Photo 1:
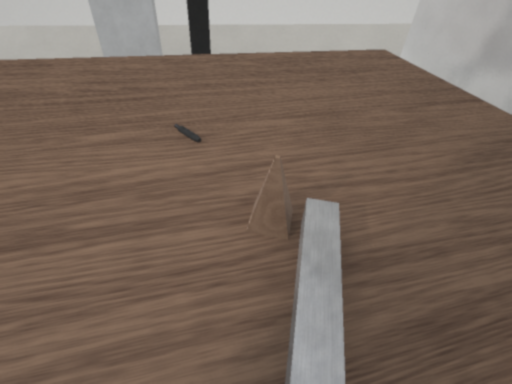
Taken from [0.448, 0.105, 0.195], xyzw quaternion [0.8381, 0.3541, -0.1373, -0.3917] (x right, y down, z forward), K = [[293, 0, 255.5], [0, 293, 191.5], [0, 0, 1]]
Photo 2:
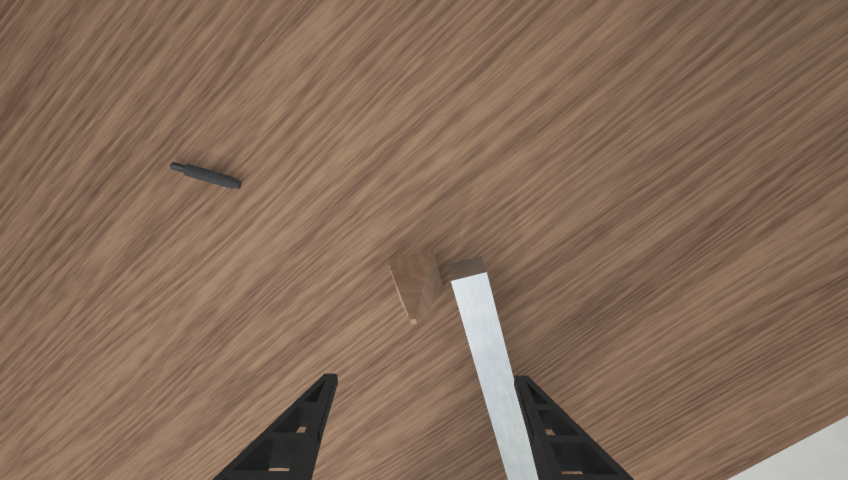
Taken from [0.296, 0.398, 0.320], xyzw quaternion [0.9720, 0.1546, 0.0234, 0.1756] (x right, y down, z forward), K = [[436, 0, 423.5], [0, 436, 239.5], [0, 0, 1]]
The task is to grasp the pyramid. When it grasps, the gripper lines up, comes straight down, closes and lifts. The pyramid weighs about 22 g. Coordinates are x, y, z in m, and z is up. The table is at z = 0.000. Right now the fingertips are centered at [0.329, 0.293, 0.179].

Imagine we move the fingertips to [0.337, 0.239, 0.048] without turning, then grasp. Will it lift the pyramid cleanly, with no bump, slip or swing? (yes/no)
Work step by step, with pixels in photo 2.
Open fingertips: [365, 322] and [461, 323]
Their height above the table: 0.048 m
Way in: clear.
Between the pads: nothing. They close 0.004 m to the side of it.
Answer: no
